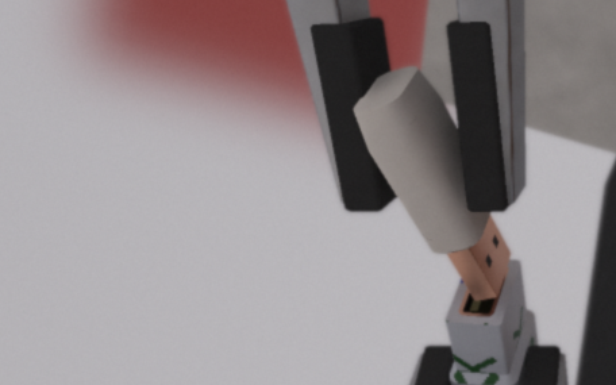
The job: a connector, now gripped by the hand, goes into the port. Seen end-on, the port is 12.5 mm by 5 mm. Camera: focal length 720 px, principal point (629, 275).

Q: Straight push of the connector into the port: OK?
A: Not yet. Swing the connector's back end 17° to the right and 6° toward the viewer, pivoting on its tip. Move the connector 2.1 mm to the left. Then push it straight in.
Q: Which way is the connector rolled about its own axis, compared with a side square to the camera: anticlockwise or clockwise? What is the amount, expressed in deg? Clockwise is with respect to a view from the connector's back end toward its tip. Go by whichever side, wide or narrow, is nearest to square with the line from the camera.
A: 31° clockwise
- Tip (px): (494, 276)
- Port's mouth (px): (484, 289)
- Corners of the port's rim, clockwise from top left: (479, 266), (505, 267), (489, 314), (461, 312)
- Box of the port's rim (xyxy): [461, 266, 505, 314]
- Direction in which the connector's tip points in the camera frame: [0.30, 0.73, 0.62]
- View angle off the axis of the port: 48°
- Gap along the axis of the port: 2.7 mm
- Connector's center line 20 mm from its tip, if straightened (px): (479, 184)
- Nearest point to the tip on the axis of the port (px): (482, 278)
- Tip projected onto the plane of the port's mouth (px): (496, 288)
